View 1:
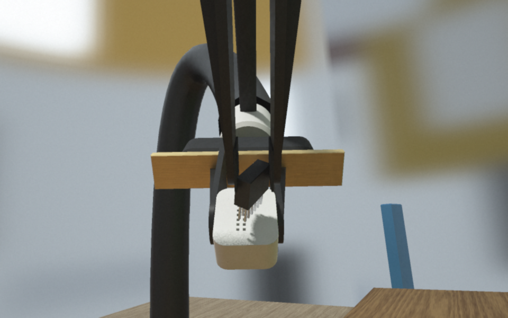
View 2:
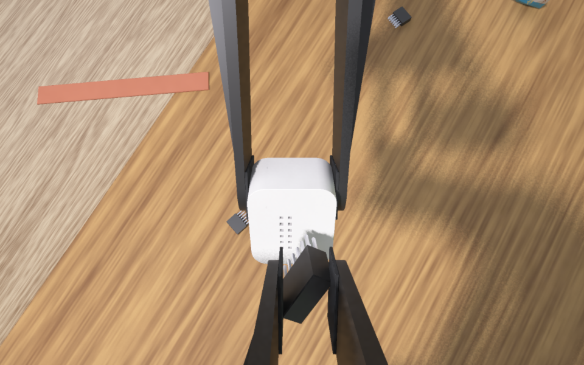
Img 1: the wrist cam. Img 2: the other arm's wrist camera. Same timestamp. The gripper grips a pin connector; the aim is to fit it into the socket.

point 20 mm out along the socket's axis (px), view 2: (285, 286)

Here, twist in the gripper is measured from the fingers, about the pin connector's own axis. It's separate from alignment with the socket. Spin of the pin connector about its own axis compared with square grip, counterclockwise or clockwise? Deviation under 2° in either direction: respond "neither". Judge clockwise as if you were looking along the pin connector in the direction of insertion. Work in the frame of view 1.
clockwise
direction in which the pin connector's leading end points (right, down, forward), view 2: [-0.10, -0.48, 0.87]
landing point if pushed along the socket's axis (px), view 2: (298, 238)
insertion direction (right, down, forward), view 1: [0.01, 0.78, 0.63]

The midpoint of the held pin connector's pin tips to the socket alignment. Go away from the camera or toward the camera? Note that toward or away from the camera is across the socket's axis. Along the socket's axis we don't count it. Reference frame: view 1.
away

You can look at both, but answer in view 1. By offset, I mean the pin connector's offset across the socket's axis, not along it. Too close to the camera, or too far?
Too close.
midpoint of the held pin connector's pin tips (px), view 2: (298, 252)
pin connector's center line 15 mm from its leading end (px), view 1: (253, 179)
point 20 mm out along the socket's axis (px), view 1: (239, 181)
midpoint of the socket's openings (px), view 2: (286, 233)

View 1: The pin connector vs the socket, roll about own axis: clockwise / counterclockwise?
clockwise
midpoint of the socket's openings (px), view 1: (241, 217)

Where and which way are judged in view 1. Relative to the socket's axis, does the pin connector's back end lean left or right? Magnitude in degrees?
right, 6°

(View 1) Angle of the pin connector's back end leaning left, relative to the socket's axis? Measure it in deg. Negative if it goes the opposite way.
-6
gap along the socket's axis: 5.8 mm
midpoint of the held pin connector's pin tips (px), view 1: (250, 211)

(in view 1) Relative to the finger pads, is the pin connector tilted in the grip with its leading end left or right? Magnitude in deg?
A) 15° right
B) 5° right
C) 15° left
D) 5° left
D
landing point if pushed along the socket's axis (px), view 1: (250, 220)
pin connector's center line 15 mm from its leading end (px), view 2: (305, 288)
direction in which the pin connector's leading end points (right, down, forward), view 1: [-0.08, 0.85, 0.51]

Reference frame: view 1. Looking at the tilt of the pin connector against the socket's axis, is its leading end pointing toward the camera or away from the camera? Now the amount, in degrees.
toward, 8°

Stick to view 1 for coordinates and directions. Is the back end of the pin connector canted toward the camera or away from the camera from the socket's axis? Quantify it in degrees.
away, 8°

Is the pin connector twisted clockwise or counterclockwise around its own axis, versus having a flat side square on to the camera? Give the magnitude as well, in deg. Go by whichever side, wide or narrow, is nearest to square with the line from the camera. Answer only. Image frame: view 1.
clockwise, 26°

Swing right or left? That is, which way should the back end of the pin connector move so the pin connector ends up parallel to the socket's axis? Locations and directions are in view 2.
left

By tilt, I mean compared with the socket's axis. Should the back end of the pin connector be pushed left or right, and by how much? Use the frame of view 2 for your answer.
Left, 5°

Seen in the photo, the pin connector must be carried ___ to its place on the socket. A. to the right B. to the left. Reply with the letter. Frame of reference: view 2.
B
